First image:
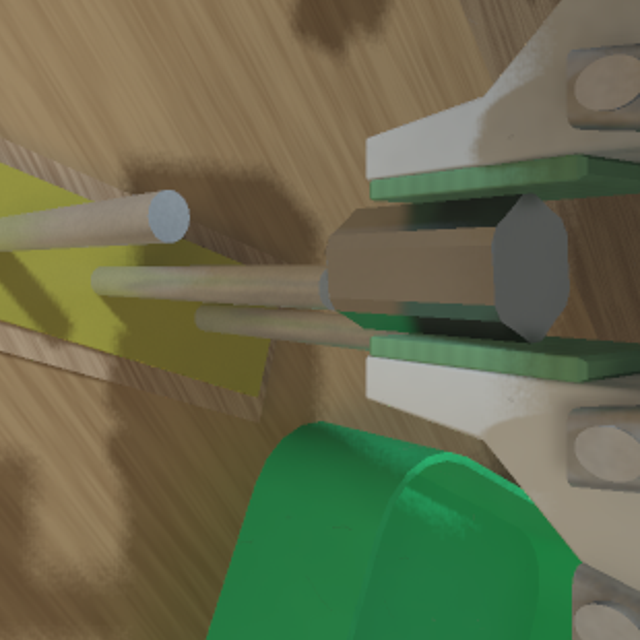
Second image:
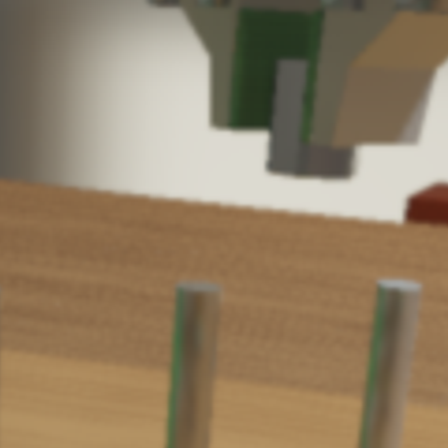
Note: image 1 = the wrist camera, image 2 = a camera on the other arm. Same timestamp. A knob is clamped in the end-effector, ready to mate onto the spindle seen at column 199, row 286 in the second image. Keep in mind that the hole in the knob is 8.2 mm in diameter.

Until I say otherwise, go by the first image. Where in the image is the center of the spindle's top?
[334, 287]
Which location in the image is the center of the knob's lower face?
[362, 268]
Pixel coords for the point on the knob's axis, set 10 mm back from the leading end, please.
[444, 268]
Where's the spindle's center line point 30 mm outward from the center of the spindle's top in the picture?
[548, 294]
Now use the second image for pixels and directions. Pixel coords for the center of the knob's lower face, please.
[311, 175]
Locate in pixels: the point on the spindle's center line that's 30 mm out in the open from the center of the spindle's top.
[212, 103]
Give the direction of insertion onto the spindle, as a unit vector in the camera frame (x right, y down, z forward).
[-0.05, 0.94, 0.33]
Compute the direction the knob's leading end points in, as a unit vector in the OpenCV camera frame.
[-0.05, 0.94, 0.33]
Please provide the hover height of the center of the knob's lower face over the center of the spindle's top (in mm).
18.6
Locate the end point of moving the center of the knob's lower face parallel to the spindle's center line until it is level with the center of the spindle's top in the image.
[300, 282]
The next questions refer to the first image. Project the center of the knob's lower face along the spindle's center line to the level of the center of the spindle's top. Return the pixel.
[250, 268]
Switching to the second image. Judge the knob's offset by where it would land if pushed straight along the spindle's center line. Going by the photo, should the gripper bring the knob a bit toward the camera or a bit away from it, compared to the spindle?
A bit toward the camera, 10.4 mm.
